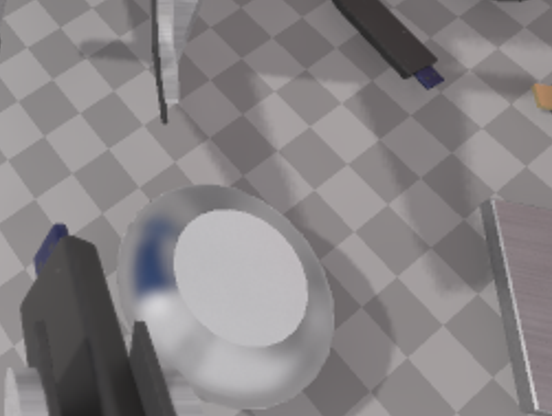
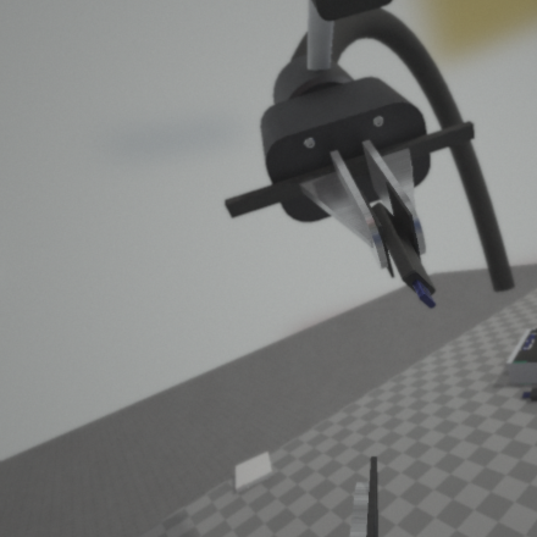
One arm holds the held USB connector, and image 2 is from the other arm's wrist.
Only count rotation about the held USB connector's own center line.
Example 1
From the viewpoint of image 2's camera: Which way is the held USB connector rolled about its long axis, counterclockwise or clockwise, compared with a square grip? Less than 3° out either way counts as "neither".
Counterclockwise

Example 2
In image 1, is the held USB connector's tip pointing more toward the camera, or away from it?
Away

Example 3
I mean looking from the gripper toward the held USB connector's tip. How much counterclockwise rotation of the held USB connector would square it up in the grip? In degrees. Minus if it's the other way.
24

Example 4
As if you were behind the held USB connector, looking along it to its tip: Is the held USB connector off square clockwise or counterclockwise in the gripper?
Clockwise

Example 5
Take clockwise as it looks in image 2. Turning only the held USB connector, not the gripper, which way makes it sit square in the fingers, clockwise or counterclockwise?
Clockwise
